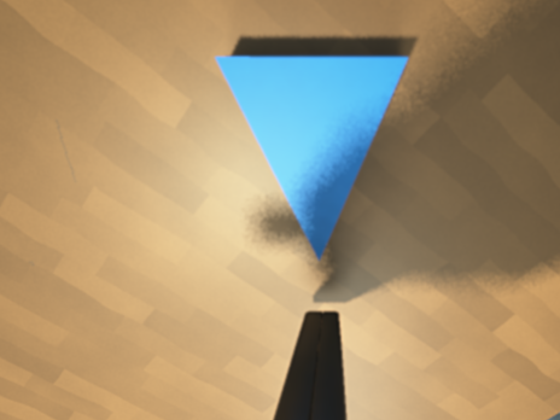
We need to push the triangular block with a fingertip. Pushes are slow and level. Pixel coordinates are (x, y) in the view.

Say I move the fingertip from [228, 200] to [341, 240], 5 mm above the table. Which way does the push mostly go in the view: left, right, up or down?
right

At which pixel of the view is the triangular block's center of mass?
[316, 131]

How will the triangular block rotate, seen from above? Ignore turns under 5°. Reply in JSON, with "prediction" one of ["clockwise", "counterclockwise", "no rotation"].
{"prediction": "counterclockwise"}
